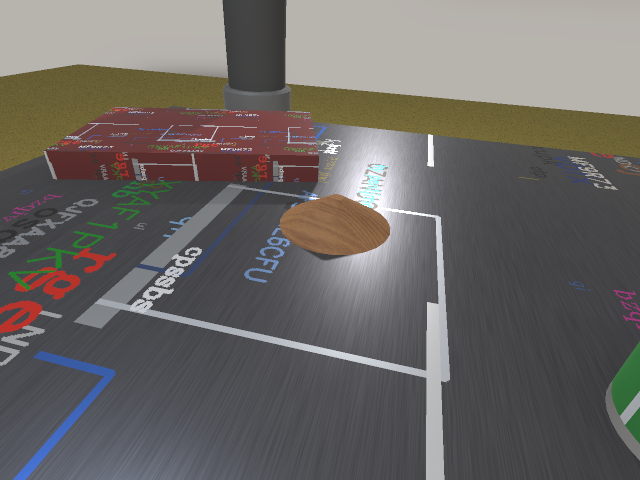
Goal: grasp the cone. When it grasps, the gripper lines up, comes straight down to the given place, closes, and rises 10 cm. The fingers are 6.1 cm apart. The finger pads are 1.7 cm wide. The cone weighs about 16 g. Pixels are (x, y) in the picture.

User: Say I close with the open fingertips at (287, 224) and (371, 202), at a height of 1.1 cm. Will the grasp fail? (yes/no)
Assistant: yes
